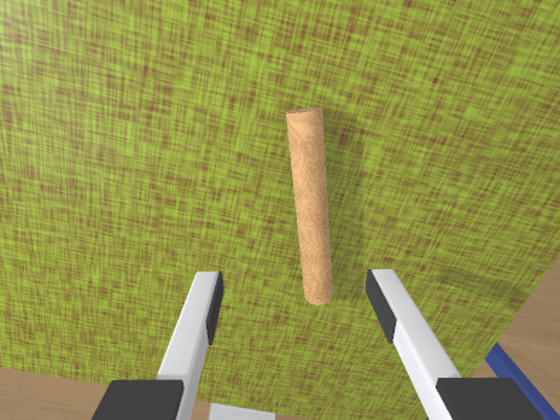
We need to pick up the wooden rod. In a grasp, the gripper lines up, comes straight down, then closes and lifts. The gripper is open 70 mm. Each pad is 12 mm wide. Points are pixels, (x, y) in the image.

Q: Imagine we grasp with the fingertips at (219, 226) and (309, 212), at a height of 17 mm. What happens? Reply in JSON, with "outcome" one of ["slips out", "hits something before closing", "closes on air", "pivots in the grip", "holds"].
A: {"outcome": "hits something before closing"}
